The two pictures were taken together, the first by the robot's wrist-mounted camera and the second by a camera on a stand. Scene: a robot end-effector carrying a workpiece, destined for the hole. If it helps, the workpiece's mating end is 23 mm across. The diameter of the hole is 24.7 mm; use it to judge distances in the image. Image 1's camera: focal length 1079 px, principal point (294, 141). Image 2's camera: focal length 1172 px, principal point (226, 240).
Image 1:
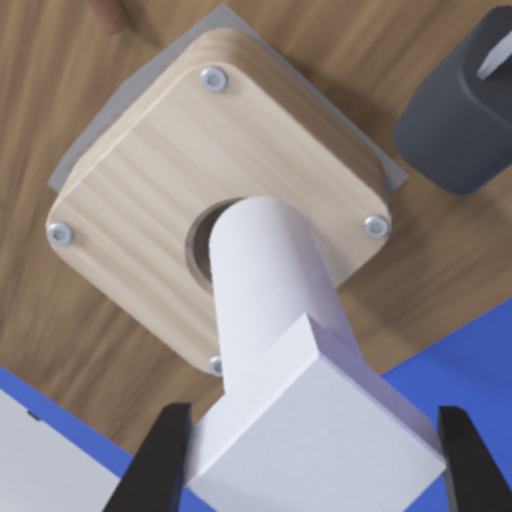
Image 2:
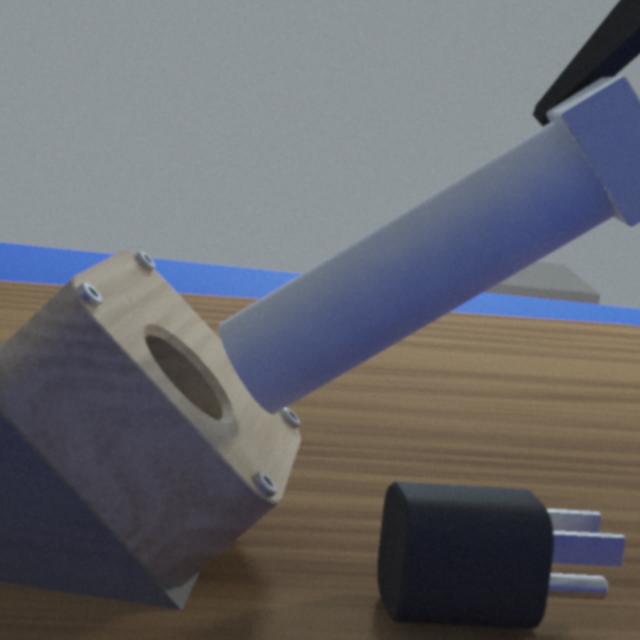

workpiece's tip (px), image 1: (261, 246)
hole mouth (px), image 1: (244, 252)
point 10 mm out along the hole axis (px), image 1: (241, 272)
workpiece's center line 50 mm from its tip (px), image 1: (284, 337)
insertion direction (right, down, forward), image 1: [0.02, -0.36, 0.93]
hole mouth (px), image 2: (189, 372)
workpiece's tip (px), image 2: (248, 368)
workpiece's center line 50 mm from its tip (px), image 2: (447, 249)
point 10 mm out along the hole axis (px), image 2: (221, 342)
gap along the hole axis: 10 mm
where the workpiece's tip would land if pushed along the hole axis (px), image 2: (215, 397)
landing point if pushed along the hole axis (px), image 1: (263, 226)
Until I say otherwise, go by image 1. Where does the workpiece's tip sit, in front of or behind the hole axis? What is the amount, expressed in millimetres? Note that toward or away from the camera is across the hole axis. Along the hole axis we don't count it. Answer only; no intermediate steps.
in front, 7 mm
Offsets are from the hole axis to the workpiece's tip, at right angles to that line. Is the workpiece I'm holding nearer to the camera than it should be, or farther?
It's nearer than it should be.
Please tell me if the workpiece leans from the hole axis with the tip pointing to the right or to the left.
left
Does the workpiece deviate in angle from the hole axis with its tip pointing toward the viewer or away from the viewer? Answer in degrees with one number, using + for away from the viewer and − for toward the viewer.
9
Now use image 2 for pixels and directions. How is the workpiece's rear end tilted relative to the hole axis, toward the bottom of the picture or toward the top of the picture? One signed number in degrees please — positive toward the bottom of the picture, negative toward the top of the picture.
11
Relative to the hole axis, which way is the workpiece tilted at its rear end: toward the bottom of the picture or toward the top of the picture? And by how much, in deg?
down, 11 degrees
